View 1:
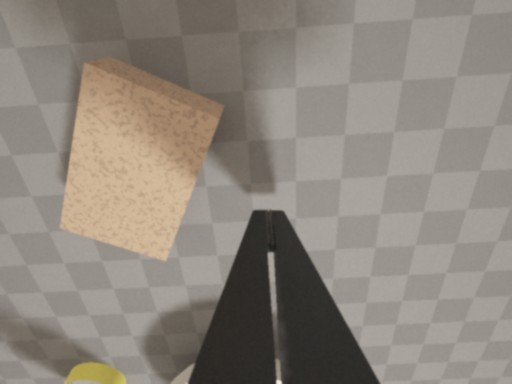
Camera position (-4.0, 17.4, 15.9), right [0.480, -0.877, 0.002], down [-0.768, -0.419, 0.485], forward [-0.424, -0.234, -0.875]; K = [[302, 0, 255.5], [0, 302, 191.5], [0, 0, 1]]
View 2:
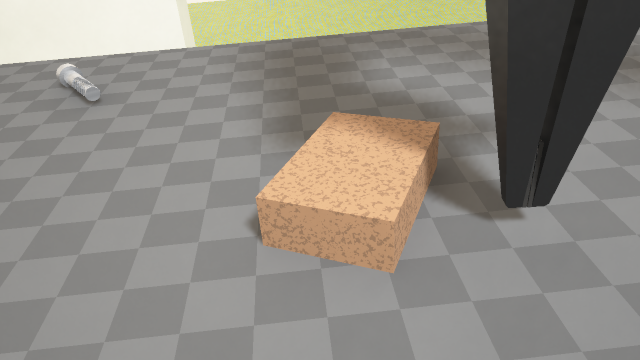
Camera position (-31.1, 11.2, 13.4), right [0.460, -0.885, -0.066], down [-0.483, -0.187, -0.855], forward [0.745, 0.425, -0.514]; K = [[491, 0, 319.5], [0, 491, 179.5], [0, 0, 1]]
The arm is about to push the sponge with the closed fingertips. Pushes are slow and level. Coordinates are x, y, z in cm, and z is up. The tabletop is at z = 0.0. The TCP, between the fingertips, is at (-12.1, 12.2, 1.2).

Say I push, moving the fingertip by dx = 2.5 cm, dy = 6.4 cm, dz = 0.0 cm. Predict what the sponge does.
It slides, and turns counterclockwise by about 25° (seen from above).
